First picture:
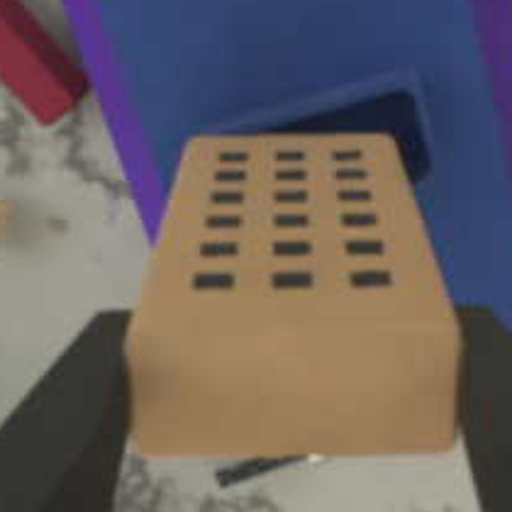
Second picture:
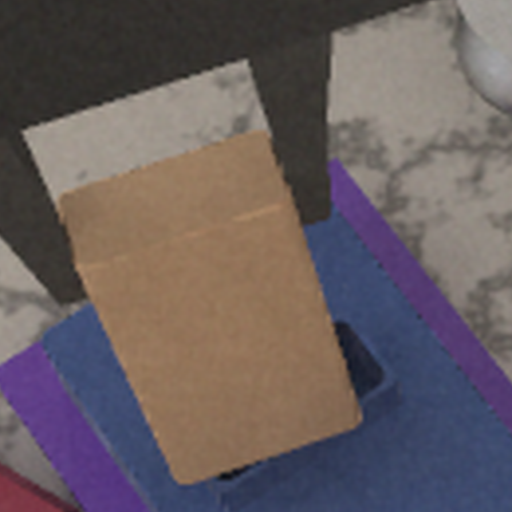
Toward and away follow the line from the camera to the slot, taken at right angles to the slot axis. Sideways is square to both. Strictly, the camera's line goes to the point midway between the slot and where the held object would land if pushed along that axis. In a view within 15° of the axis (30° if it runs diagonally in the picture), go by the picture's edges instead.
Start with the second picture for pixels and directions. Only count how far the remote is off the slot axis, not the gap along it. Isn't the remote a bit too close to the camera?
Yes

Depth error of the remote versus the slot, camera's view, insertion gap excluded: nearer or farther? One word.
nearer

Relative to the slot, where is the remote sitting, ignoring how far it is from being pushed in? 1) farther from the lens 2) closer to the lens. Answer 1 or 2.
2

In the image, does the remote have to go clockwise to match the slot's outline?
No.

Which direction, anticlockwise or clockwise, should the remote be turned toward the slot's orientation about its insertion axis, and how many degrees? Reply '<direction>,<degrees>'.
anticlockwise,15.7

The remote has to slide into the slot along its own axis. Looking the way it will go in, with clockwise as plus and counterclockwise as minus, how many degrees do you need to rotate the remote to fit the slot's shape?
-15.7°

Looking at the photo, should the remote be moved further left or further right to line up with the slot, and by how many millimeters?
Further right, 5.8 mm

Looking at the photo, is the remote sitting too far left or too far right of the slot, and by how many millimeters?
Too far left, 5.8 mm

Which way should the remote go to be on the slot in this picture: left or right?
right
